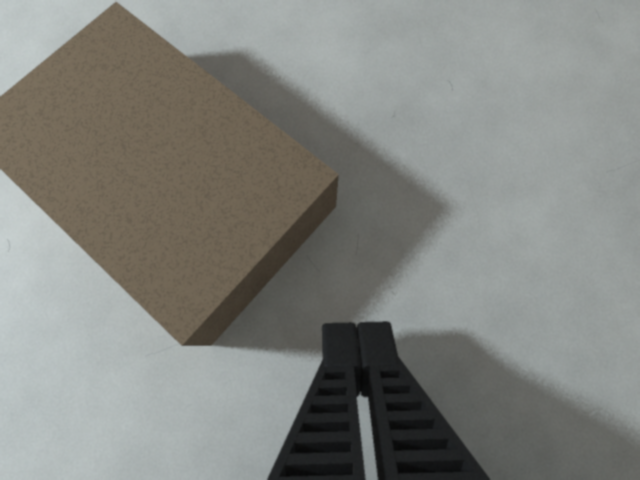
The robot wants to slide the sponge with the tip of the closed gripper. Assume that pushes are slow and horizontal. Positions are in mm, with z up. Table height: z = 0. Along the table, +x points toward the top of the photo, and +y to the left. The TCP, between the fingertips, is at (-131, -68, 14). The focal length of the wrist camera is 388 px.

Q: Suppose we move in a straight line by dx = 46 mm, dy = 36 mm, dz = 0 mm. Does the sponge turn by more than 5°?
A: Yes.

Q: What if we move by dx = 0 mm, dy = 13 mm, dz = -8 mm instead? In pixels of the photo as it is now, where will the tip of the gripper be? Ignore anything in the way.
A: (317, 338)

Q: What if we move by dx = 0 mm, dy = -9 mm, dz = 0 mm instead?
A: (383, 338)

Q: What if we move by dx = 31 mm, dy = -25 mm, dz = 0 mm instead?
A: (425, 244)

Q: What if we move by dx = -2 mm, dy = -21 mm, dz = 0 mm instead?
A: (421, 344)

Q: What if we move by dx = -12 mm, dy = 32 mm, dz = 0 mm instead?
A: (257, 377)
